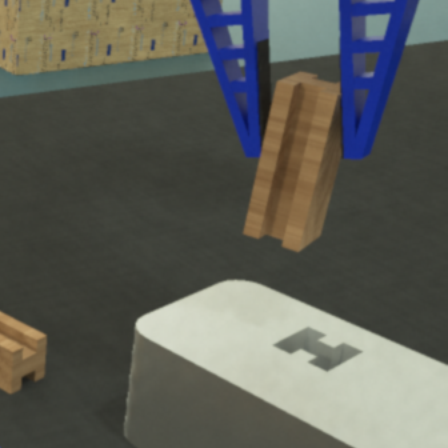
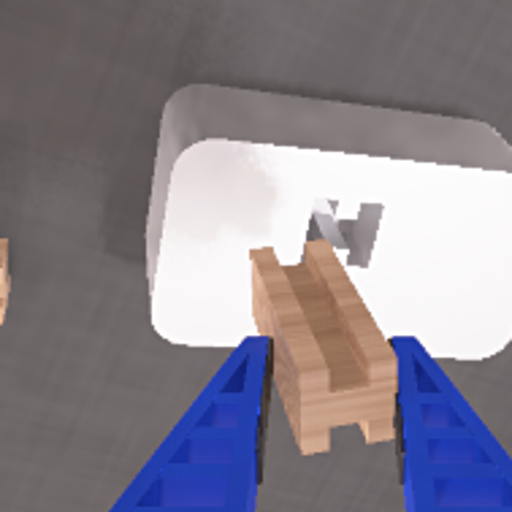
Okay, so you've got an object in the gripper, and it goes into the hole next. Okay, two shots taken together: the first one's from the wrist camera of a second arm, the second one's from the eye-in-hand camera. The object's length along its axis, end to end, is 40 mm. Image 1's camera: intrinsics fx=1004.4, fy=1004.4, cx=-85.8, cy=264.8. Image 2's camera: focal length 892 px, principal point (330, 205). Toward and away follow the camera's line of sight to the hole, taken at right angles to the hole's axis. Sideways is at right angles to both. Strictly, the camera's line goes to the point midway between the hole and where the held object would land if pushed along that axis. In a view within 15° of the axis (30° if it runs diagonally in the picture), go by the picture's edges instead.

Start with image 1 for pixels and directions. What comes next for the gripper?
Tilt the object's tail end 3° left, pivoting on its leading end. Twist it 12° clockwise, as seen from its tail end. Shift the object 13.5 mm right and 10.2 mm to the near side. Then push it straight in.
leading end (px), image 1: (281, 234)
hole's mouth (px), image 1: (317, 348)
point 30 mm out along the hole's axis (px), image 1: (339, 241)
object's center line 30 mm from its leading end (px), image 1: (308, 122)
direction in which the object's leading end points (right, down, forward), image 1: [-0.06, 0.90, 0.44]
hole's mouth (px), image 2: (342, 233)
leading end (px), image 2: (289, 278)
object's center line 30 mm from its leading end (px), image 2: (331, 369)
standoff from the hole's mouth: 25.1 mm
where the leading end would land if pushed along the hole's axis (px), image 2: (268, 217)
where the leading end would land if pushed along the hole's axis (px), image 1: (266, 320)
